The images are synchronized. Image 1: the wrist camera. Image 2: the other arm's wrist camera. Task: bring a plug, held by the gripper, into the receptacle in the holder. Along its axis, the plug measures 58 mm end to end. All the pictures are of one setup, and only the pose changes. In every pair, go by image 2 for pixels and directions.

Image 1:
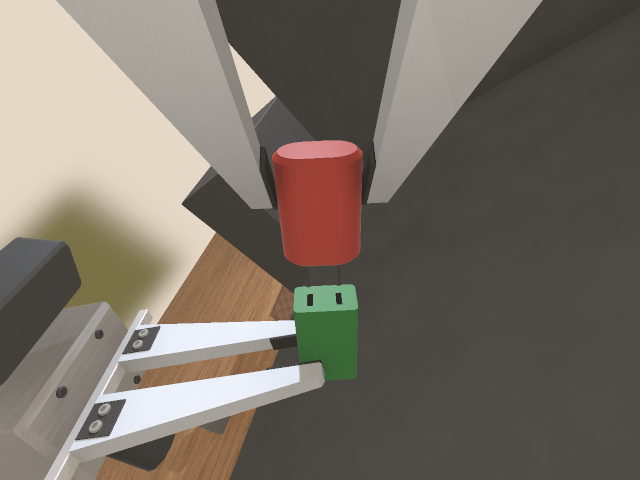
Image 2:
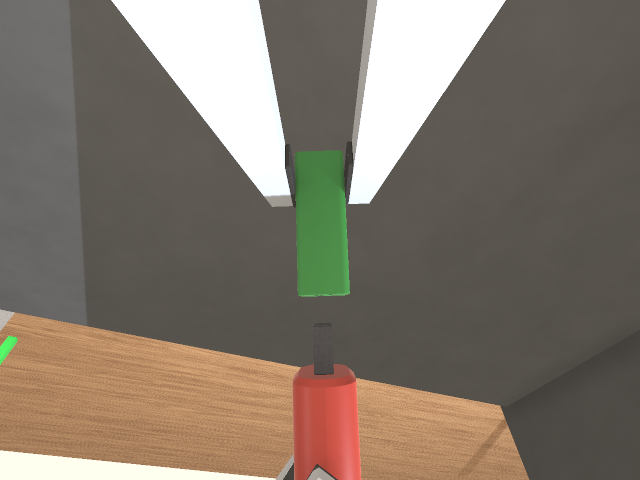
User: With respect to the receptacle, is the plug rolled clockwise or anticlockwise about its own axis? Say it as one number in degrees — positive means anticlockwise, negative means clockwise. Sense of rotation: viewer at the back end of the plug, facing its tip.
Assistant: 0
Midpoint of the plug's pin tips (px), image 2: [322, 324]
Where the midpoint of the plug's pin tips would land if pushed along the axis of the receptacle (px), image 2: [321, 295]
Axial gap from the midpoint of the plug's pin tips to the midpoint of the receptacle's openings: 9.8 mm

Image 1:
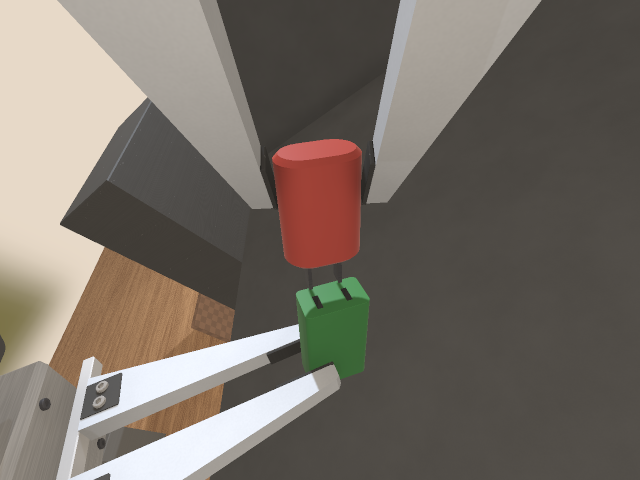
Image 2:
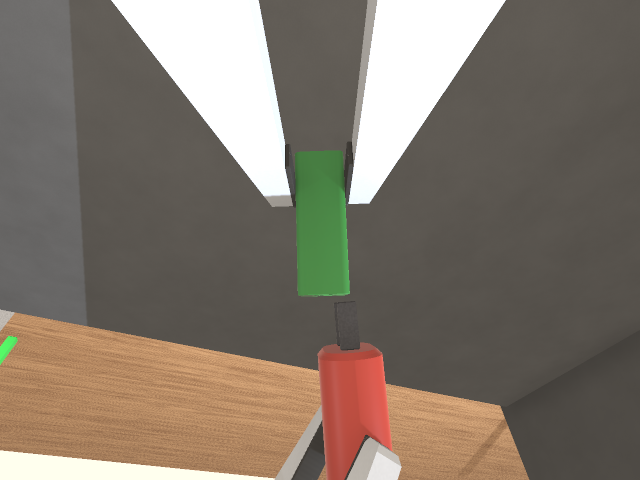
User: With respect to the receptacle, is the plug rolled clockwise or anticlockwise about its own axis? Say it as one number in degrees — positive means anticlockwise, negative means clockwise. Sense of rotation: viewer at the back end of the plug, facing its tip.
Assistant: -3
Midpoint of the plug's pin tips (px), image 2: [344, 301]
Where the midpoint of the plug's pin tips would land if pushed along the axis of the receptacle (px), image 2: [343, 294]
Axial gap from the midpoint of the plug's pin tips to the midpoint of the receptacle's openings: 2.4 mm

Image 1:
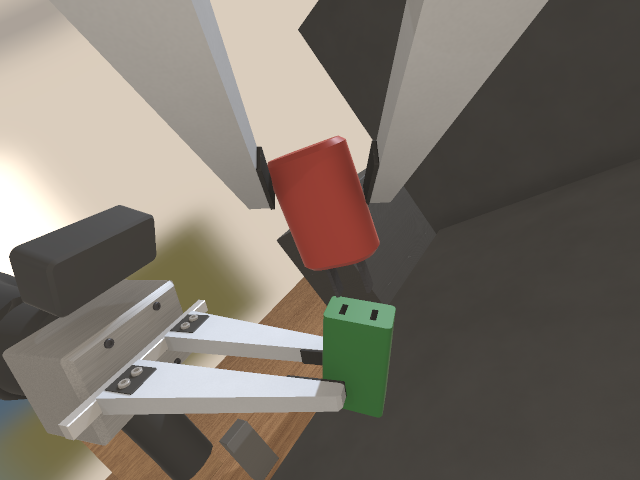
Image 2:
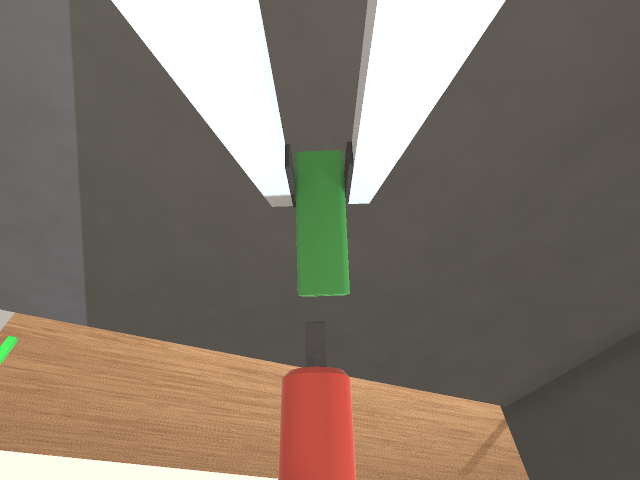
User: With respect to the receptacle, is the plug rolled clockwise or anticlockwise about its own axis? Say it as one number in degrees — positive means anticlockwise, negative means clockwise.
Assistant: -1
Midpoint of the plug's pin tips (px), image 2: [315, 328]
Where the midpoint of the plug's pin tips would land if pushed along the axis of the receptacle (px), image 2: [314, 295]
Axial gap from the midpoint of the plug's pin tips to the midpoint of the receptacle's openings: 10.9 mm

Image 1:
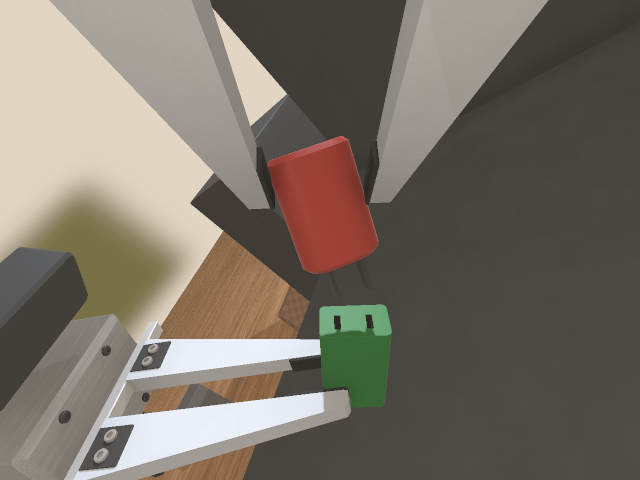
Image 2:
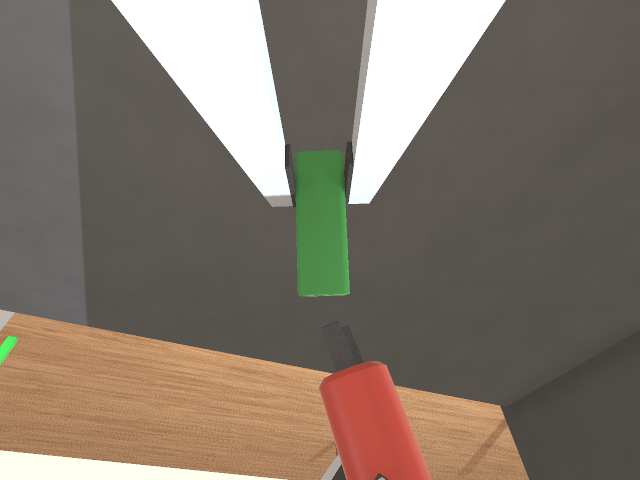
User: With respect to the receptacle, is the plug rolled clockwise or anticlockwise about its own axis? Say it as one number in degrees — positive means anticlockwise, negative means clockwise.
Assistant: 18
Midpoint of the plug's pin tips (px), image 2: [336, 325]
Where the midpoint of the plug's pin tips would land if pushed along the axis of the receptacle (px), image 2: [335, 294]
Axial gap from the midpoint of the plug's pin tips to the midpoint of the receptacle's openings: 10.6 mm

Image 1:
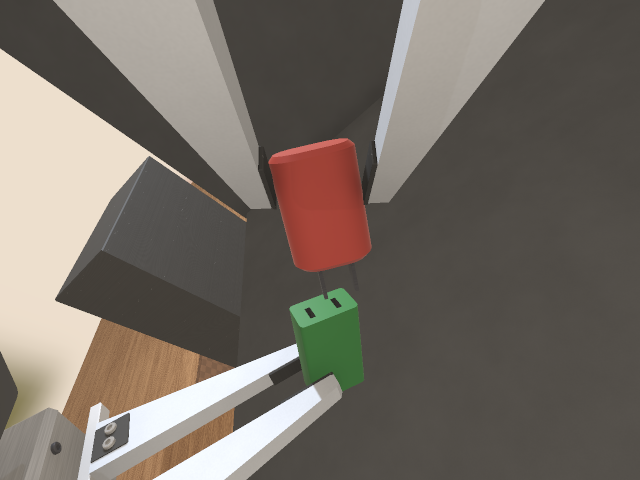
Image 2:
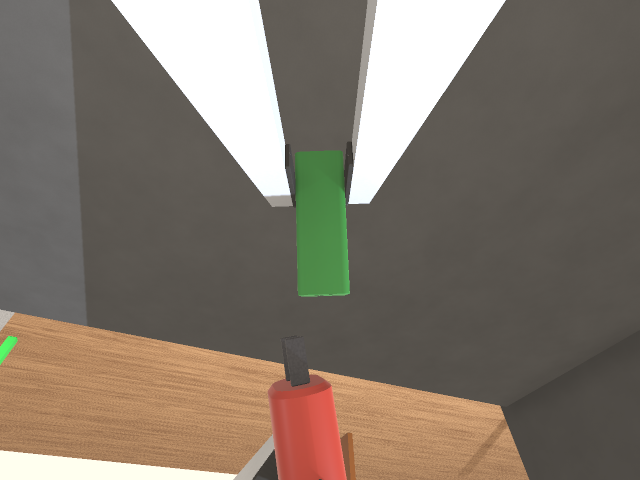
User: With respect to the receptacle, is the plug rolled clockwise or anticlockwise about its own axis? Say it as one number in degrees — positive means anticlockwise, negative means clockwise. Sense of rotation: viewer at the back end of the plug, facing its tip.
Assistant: -14
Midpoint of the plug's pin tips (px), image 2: [291, 336]
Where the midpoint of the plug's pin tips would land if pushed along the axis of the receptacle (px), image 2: [290, 296]
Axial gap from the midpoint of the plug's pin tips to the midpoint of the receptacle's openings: 14.2 mm
